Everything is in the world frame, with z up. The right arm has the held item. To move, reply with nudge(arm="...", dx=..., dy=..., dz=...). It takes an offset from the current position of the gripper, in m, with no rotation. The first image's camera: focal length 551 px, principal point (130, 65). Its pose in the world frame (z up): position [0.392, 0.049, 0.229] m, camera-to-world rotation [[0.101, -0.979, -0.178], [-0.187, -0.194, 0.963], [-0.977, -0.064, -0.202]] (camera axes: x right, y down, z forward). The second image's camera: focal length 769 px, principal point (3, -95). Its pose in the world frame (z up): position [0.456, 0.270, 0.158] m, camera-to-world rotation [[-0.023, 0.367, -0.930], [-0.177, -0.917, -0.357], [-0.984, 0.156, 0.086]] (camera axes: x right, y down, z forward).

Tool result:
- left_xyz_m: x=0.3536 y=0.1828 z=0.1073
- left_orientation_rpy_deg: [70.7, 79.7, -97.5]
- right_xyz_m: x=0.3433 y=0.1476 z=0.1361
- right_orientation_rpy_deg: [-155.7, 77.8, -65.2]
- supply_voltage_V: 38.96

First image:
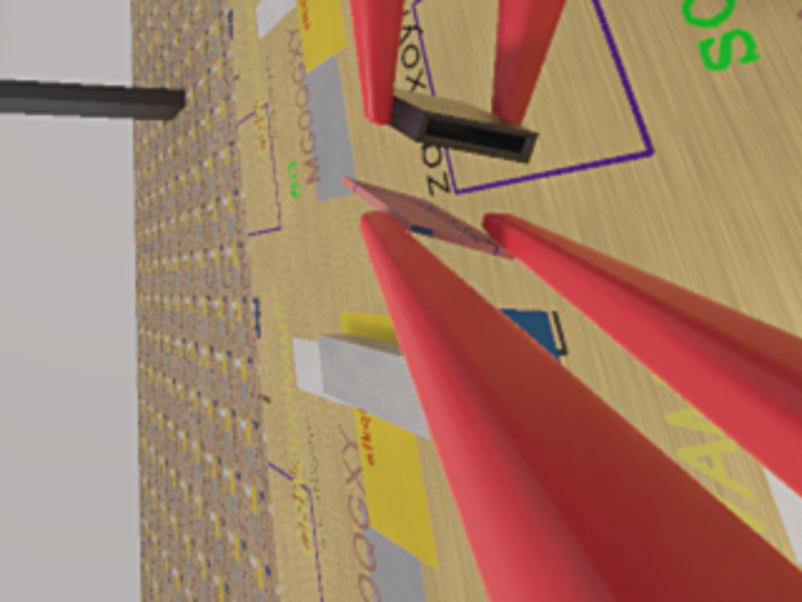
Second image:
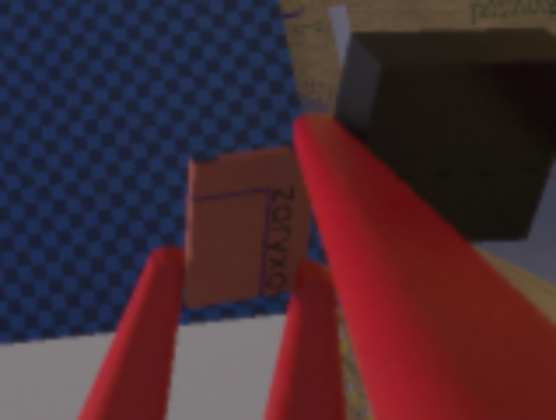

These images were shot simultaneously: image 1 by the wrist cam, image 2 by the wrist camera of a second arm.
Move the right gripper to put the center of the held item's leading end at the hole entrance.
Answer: nudge(arm="right", dx=0.0169, dy=-0.0036, dz=-0.0214)
